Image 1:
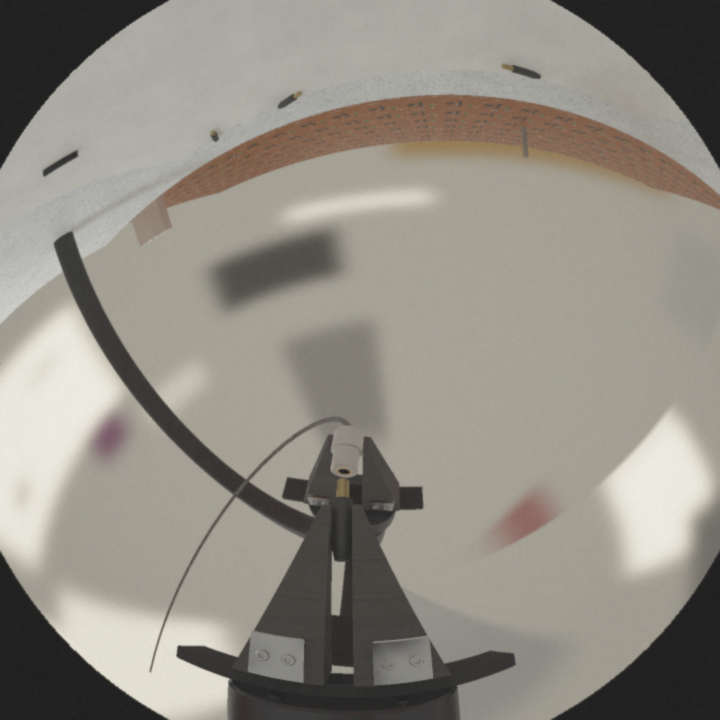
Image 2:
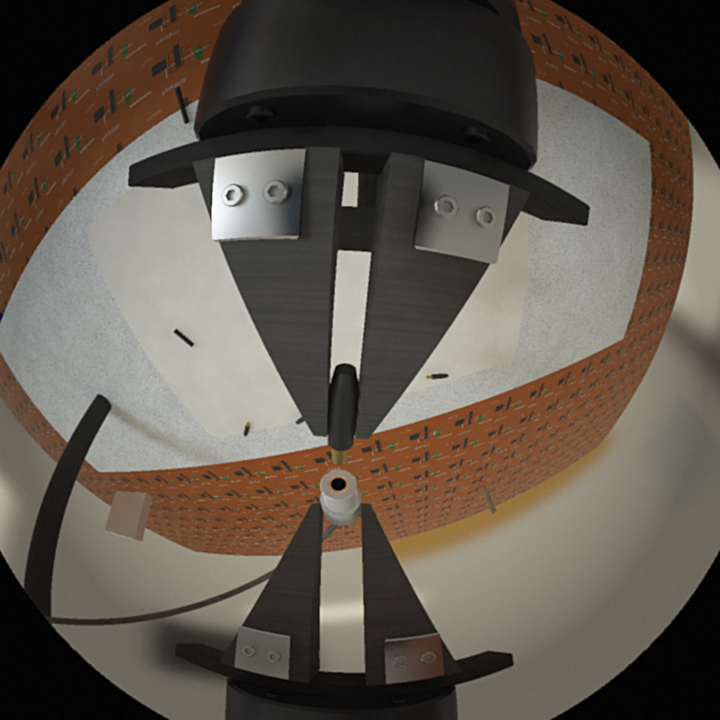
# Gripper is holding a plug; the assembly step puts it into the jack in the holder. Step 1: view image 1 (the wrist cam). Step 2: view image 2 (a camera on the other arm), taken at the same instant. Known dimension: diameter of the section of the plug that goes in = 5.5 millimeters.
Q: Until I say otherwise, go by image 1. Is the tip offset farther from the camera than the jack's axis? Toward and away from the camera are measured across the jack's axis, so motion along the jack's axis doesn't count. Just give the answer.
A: no

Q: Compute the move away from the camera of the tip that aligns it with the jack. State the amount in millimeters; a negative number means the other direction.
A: 5.6

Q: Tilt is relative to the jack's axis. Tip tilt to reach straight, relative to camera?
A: 4° toward the camera.

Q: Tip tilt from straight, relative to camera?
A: 4° away from the camera.

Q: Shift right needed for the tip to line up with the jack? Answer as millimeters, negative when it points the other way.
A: 0.0

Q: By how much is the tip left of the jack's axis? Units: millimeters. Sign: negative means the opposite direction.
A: 0.0

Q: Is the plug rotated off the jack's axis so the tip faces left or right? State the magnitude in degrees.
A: left, 5 degrees

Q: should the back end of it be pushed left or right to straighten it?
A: left
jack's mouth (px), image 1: [344, 471]
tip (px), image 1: [343, 480]
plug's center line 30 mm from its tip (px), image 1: [341, 540]
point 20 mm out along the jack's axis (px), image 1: [339, 507]
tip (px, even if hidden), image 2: [339, 460]
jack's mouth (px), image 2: [338, 484]
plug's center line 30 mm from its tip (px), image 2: [343, 396]
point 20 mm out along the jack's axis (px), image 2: [334, 453]
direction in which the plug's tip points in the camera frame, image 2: [-0.09, 0.86, 0.50]
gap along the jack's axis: 7.6 mm
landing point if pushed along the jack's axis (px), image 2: [340, 471]
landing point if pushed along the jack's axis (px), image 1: [344, 466]

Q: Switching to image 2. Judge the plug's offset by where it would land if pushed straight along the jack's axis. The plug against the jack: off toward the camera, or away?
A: away

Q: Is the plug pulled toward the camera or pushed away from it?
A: pushed
